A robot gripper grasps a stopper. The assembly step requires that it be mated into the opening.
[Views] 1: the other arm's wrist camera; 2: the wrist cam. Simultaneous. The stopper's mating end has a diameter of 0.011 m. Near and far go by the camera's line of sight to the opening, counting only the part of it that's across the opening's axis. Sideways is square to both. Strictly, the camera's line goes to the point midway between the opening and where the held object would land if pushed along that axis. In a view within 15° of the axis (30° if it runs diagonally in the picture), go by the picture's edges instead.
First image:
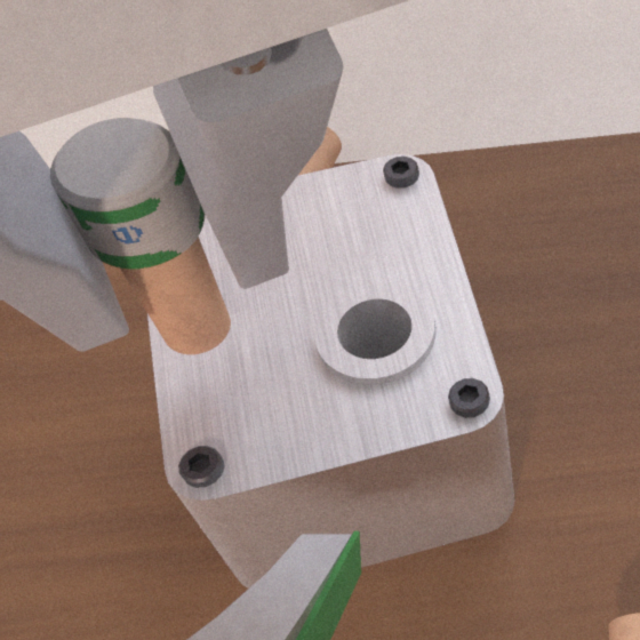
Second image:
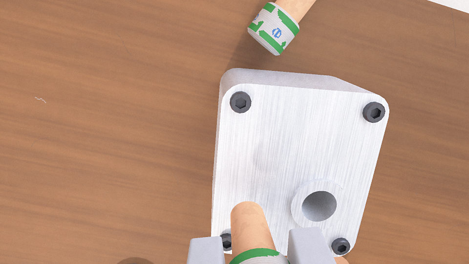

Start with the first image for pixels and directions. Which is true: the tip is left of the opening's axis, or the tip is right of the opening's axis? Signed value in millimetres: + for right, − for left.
-24.8
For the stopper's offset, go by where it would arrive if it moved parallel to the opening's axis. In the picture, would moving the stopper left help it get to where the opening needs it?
No
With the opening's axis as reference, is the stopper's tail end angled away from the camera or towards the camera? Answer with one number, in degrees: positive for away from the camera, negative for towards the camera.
0
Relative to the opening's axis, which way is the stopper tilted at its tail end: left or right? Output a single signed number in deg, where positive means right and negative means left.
+1
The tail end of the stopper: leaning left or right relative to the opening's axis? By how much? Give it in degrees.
Right, 1 degree
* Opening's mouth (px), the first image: (374, 328)
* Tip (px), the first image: (196, 327)
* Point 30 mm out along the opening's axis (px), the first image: (338, 196)
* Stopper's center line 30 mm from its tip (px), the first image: (125, 184)
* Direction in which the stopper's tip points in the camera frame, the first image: [0.00, 0.52, 0.85]
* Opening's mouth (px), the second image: (319, 206)
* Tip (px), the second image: (247, 215)
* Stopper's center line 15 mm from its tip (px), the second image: (253, 251)
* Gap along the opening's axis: 8.9 mm
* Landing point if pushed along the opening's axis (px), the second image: (244, 199)
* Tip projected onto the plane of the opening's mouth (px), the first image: (214, 360)
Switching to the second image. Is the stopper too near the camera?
Yes
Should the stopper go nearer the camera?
No
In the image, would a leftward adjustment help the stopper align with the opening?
No
